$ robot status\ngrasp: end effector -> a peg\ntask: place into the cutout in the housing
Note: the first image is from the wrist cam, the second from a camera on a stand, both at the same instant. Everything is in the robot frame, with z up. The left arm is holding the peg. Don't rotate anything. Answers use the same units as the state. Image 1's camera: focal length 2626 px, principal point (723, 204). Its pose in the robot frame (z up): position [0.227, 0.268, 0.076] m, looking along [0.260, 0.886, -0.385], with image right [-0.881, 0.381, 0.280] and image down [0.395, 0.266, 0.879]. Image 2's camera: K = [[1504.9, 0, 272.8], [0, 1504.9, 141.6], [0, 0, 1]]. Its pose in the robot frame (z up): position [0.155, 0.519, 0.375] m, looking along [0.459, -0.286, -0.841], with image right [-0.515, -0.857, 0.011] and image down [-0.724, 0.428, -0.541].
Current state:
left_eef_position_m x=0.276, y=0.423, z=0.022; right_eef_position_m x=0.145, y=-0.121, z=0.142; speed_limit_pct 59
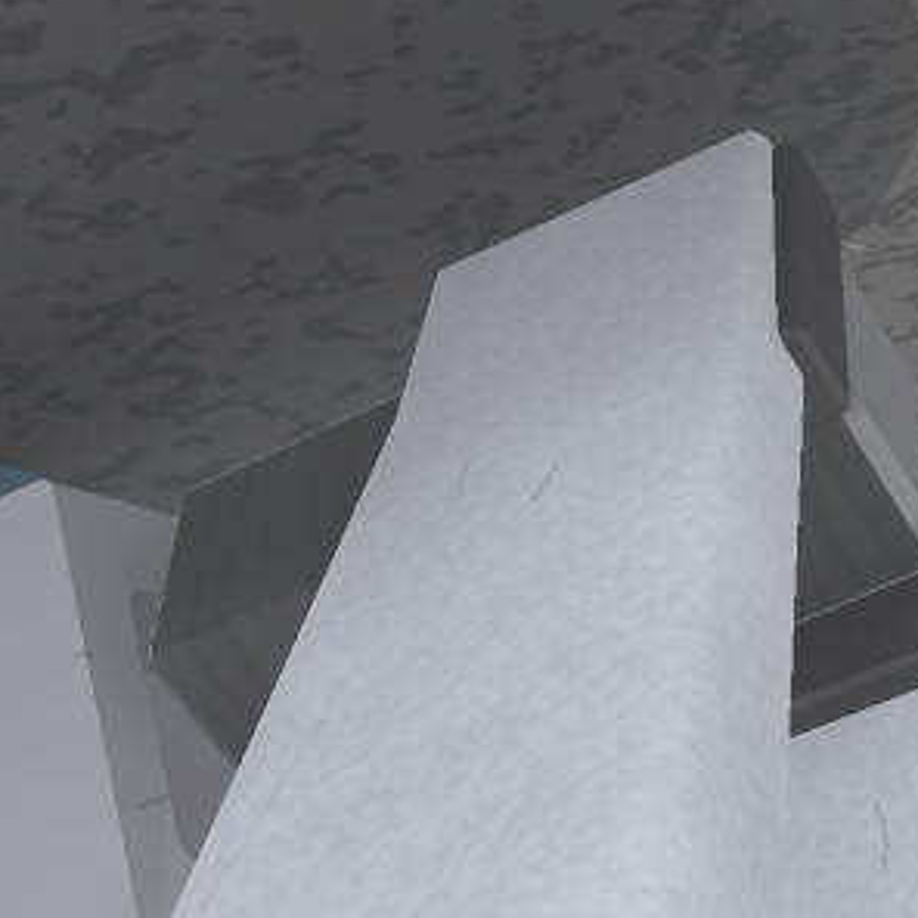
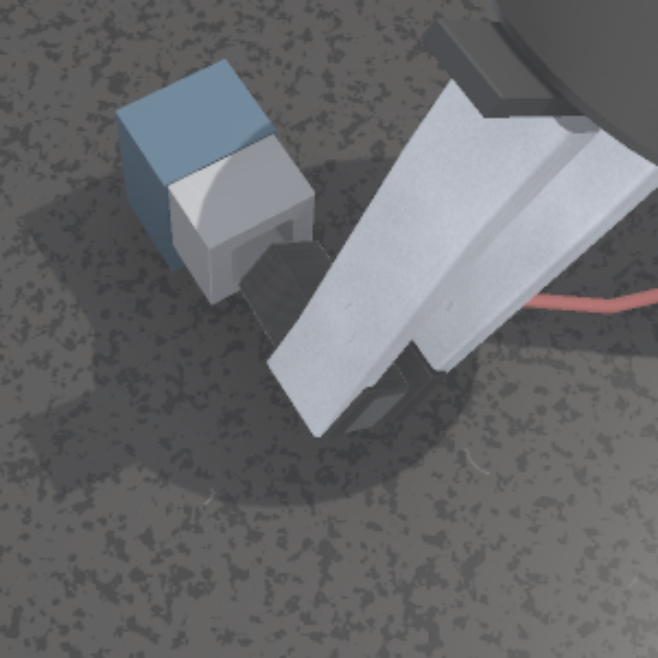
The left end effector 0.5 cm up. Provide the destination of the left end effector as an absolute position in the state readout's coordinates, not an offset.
x=0.276, y=0.423, z=0.027

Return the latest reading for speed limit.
59%

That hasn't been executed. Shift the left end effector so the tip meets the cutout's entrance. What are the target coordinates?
x=0.278, y=0.426, z=0.026
